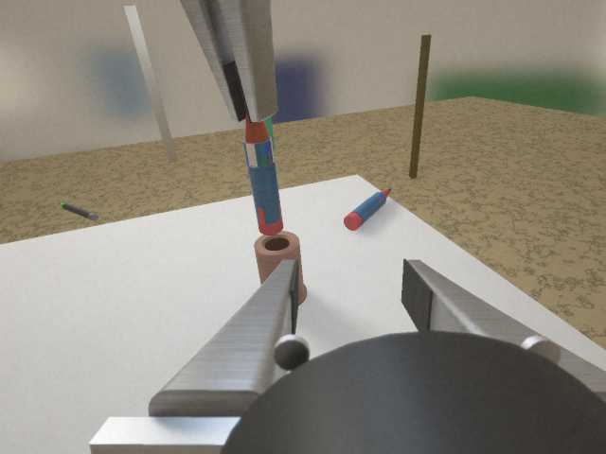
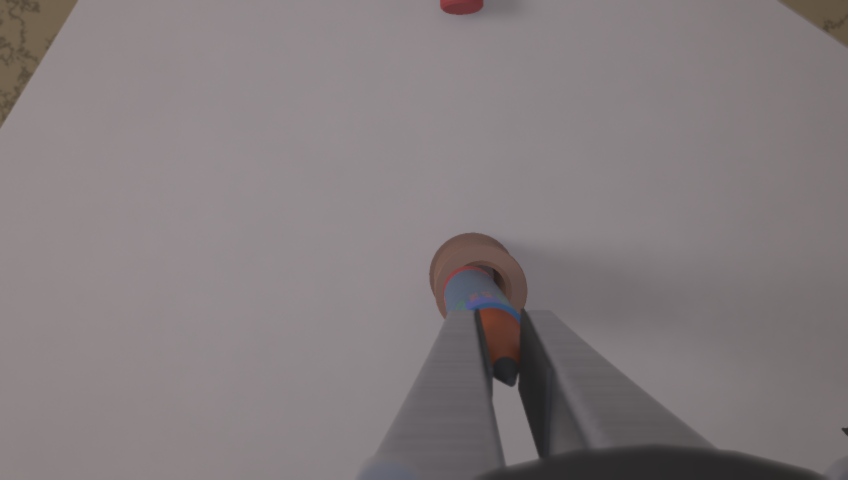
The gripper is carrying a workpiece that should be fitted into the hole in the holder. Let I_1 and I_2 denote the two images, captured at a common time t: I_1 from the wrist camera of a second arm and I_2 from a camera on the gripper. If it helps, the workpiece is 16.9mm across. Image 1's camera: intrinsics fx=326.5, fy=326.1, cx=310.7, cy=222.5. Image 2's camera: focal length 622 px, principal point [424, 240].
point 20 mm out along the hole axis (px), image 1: [273, 216]
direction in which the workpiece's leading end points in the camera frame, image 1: [0.07, 0.85, 0.52]
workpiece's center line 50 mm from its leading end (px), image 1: [260, 160]
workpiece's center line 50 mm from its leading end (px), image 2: [485, 326]
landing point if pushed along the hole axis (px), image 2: [467, 287]
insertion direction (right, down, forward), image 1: [0.06, 0.87, 0.49]
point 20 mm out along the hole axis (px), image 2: [486, 300]
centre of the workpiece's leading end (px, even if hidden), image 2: [468, 291]
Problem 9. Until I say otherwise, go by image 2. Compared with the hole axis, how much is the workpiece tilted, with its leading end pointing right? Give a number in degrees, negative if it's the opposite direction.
-1
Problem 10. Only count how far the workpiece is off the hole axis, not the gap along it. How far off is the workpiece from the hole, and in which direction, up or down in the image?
1.1 mm up
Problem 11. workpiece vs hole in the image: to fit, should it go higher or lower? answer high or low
low
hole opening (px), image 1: [276, 242]
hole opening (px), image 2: [481, 291]
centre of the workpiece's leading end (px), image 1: [271, 229]
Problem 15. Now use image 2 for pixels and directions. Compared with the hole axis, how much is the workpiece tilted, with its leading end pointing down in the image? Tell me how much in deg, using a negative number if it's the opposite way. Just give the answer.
-2
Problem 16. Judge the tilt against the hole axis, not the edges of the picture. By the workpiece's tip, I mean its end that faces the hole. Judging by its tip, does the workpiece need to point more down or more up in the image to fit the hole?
down
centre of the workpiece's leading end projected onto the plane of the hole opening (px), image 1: [272, 239]
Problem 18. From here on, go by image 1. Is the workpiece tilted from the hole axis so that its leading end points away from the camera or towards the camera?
away
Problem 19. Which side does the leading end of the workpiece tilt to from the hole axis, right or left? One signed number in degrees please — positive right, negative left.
1
